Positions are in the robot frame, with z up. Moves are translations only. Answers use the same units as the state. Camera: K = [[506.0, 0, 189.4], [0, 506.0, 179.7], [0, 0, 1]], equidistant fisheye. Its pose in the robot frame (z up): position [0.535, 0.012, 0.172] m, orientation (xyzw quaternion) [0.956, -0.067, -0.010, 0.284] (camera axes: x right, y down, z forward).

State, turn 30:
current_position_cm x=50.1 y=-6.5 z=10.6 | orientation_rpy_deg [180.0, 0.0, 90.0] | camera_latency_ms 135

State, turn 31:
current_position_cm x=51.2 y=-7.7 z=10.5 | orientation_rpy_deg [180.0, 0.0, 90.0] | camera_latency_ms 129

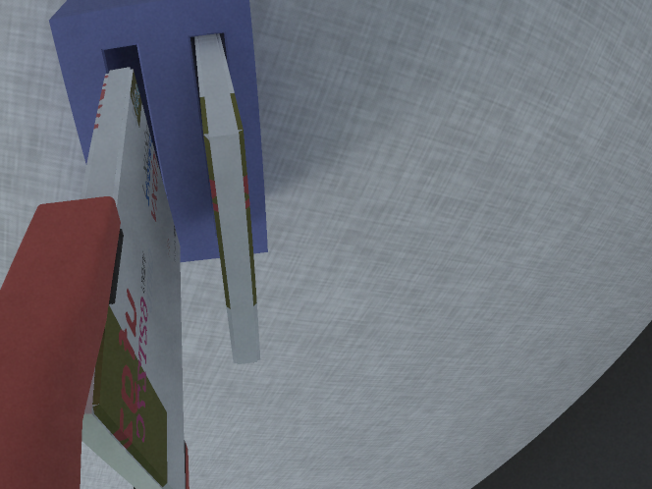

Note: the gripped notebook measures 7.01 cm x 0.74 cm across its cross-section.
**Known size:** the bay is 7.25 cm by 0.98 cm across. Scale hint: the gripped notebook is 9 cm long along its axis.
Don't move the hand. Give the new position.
x=51.2 y=-7.7 z=10.5
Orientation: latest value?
[180.0, 0.0, 90.0]
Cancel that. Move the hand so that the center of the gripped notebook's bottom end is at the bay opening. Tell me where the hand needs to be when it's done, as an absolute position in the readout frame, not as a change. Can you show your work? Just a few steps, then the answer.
Now at x=51.2 y=-7.7 z=10.5
Move by x=-0.3 y=-0.1 z=-1.1
x: 51.2 - 0.3 = 50.9
y: -7.7 - 0.1 = -7.8
z: 10.5 - 1.1 = 9.4
Answer: x=50.9 y=-7.8 z=9.4
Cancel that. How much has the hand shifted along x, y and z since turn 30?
x=1.1 y=-1.2 z=-0.1
